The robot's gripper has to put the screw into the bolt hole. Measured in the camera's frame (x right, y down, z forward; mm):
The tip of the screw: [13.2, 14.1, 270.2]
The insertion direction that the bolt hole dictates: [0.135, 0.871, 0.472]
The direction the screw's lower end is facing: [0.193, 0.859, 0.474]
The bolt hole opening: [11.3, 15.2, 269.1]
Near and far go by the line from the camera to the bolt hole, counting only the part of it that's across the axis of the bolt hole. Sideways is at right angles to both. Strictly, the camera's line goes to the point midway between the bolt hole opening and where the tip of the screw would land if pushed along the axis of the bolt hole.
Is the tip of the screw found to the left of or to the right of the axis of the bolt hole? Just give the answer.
Right

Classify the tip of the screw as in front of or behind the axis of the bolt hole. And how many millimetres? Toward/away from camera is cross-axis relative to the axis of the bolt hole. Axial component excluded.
Behind, 1.5 mm

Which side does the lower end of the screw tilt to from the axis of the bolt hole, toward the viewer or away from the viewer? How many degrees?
0°

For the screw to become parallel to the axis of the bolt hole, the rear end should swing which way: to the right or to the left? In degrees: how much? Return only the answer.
Right, 3°
